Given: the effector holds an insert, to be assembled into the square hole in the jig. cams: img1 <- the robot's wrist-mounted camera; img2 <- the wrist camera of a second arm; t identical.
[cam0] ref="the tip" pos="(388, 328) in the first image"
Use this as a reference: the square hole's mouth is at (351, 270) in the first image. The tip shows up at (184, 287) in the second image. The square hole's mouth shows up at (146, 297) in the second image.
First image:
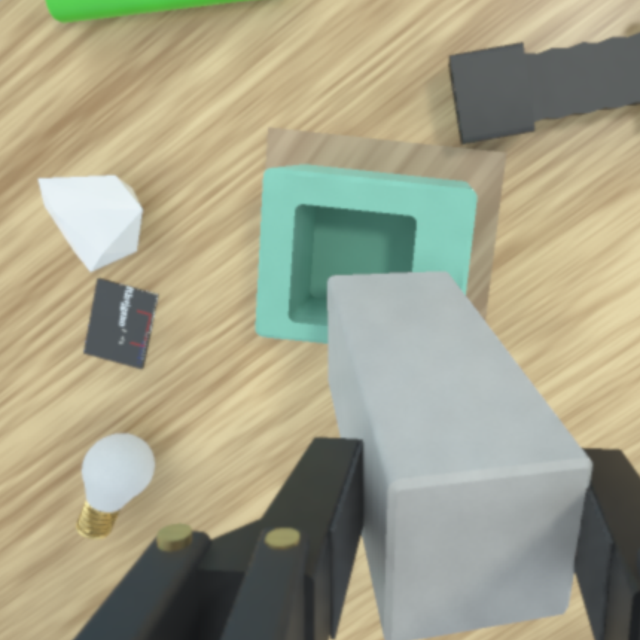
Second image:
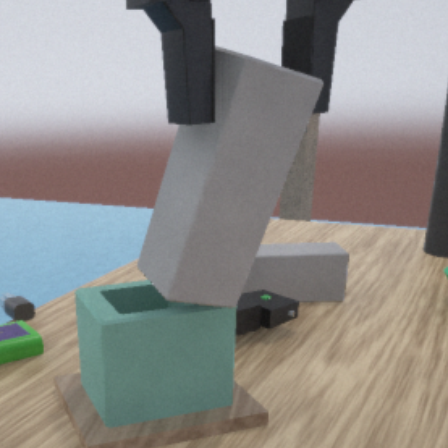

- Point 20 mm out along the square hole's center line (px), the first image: (342, 282)
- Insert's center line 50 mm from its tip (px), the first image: (427, 419)
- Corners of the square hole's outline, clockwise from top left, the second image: (98, 291), (169, 282), (198, 303), (120, 314)
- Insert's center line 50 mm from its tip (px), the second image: (223, 176)
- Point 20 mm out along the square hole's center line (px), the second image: (145, 254)
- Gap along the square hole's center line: 7 mm
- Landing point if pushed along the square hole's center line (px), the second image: (184, 303)
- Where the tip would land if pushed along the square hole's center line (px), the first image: (389, 322)

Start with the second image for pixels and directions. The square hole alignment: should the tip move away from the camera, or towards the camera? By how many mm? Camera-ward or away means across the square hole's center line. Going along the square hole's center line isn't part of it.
Away, 10 mm

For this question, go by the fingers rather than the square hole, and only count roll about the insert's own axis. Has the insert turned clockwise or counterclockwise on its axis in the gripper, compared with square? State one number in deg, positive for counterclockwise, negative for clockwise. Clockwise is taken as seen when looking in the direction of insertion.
-2

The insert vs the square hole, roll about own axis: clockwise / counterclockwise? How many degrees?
Counterclockwise, 4°

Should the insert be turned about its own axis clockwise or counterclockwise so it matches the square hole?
Clockwise

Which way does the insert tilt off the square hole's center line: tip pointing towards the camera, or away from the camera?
Away

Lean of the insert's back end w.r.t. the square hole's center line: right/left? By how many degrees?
Right, 18°

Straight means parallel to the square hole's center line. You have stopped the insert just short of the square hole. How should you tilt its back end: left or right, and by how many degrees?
Left, 18°

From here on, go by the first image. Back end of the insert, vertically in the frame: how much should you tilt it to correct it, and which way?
10°, up

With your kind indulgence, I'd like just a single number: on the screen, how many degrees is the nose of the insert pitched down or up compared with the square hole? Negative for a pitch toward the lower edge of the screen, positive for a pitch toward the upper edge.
+10°
